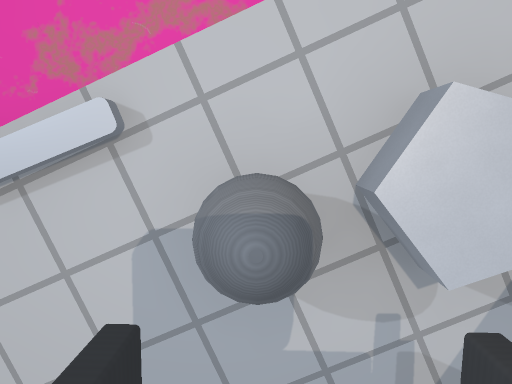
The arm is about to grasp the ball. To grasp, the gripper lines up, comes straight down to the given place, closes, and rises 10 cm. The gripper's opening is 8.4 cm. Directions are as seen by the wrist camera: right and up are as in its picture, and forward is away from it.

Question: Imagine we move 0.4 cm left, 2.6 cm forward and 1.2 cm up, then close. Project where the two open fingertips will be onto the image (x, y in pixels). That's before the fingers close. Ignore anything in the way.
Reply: [152, 288] and [404, 294]

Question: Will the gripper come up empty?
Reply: Yes.

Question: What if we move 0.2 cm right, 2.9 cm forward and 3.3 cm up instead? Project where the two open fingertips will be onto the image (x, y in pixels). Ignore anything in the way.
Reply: [174, 225] and [420, 229]

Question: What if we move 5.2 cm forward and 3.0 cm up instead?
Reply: [182, 229] and [390, 233]

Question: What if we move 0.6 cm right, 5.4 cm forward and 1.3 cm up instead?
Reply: [196, 268] and [402, 273]

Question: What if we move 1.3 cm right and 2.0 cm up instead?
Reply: [191, 286] and [511, 293]
